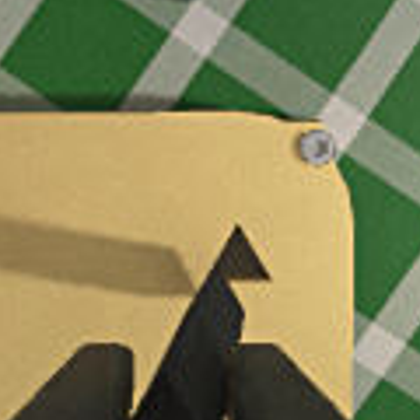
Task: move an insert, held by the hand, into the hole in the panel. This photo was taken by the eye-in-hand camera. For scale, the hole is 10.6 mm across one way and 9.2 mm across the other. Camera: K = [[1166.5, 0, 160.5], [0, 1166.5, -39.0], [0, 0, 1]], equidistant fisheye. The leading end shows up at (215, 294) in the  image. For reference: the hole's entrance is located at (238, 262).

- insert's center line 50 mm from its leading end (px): (189, 365)
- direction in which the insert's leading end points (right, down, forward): [0.10, 0.14, 0.99]
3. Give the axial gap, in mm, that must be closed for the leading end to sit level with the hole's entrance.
Hard to tell from nearly end-on: roughly 4 to 22 mm. A look from the side would settle it.
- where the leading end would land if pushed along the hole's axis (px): (214, 285)
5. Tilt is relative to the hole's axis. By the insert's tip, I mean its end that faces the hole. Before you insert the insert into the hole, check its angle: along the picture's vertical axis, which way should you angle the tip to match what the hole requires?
Up
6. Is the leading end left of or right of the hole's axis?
left
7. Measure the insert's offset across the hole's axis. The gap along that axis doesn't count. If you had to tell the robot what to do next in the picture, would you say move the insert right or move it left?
I'd say move it right.
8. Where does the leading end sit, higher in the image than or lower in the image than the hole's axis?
lower
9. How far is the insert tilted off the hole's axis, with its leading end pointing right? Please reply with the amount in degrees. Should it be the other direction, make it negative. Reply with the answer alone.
+5
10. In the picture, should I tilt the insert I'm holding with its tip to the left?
Yes
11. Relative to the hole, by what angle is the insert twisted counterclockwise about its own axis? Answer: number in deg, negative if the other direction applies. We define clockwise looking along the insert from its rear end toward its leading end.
0
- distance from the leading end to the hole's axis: 5.0 mm
